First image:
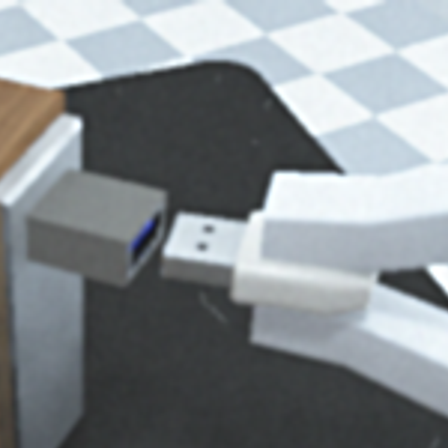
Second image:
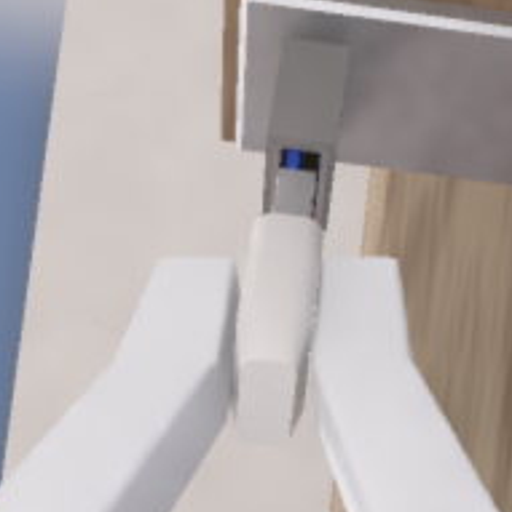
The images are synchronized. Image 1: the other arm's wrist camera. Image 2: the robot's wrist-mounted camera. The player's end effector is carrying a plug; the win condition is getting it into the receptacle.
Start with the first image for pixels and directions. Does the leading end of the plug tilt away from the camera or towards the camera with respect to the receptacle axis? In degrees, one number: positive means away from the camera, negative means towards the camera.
-9
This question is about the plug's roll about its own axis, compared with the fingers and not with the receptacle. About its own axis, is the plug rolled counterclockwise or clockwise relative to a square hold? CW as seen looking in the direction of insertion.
clockwise
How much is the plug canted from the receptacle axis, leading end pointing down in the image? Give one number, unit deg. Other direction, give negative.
6
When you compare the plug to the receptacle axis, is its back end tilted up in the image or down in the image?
up
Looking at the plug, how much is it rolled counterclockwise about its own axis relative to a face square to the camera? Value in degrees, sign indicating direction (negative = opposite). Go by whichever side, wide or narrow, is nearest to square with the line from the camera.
33
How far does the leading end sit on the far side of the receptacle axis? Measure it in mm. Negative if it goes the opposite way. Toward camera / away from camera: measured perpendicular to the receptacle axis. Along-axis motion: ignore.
0.2
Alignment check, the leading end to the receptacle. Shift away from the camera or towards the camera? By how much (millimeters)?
towards, 0.2 mm
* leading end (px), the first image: (170, 245)
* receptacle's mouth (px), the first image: (145, 239)
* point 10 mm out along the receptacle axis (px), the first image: (201, 254)
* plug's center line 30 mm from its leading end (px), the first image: (353, 272)
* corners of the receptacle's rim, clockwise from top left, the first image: (161, 206), (159, 233), (129, 272), (130, 245)
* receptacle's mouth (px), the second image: (297, 185)
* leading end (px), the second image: (294, 209)
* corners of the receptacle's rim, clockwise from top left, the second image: (280, 146), (321, 152), (314, 220), (275, 216)
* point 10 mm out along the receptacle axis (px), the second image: (289, 245)
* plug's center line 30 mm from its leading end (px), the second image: (269, 379)
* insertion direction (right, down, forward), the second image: [0.04, -0.78, 0.63]
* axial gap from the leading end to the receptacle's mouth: 4.3 mm
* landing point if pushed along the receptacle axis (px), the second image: (298, 183)
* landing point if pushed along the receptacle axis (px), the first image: (145, 238)
